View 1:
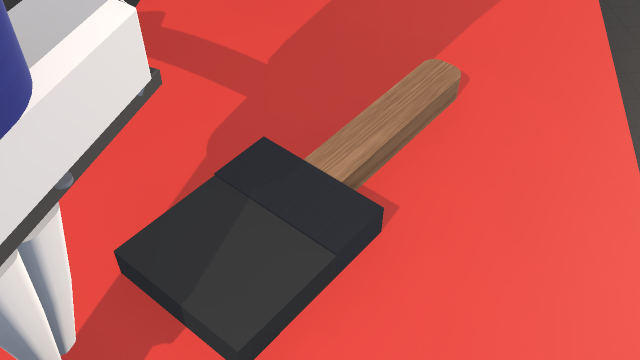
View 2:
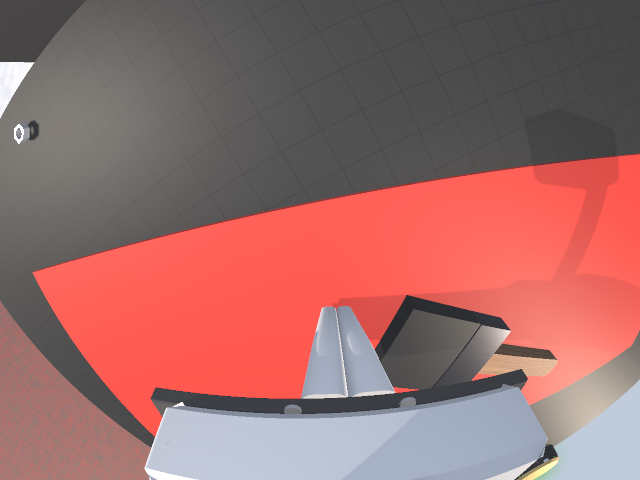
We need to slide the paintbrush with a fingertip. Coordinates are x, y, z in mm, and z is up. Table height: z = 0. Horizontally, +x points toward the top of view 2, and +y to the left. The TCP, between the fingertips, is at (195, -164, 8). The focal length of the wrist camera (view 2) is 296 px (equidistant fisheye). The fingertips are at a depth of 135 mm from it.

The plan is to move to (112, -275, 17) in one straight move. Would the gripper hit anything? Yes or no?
Yes

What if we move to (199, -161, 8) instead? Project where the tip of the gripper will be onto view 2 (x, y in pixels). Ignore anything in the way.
(327, 304)

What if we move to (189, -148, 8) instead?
(300, 321)

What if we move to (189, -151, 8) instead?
(307, 322)

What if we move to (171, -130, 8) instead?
(268, 348)
